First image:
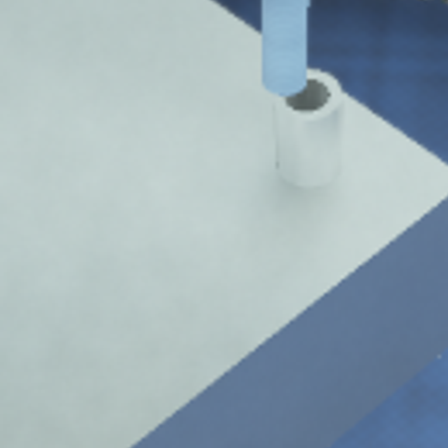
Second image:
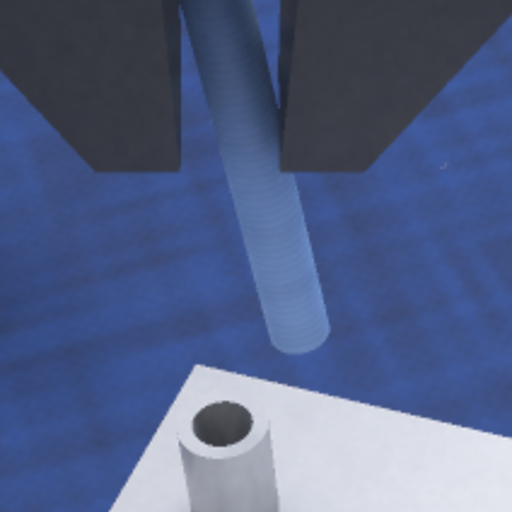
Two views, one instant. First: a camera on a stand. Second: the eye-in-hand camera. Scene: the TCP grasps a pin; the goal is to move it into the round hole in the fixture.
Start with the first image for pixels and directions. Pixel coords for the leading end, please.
(284, 85)
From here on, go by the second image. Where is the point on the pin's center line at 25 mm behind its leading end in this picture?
(233, 67)
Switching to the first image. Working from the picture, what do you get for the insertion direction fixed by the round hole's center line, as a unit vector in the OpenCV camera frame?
[0.05, 0.56, 0.83]
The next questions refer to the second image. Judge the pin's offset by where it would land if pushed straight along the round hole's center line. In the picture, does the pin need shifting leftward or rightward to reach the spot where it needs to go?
It needs shifting leftward.
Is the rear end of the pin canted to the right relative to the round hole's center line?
No
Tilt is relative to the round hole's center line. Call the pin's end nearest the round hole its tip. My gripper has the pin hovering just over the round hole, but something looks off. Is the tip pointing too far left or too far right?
Too far right.
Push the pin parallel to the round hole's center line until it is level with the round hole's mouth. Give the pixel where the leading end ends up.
(308, 411)
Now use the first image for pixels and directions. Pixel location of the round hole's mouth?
(306, 95)
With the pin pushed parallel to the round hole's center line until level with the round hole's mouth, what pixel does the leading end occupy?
(288, 142)
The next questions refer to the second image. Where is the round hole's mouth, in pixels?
(222, 423)
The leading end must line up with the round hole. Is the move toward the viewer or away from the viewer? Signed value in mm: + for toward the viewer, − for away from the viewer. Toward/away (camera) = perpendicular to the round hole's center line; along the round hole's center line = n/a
+0.1
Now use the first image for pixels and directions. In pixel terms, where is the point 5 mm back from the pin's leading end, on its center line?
(284, 45)
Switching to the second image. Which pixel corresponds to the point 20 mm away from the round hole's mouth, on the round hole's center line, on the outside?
(192, 230)
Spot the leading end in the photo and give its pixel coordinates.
(301, 337)
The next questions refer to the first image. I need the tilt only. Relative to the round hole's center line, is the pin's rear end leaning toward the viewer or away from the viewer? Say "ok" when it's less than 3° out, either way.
Away
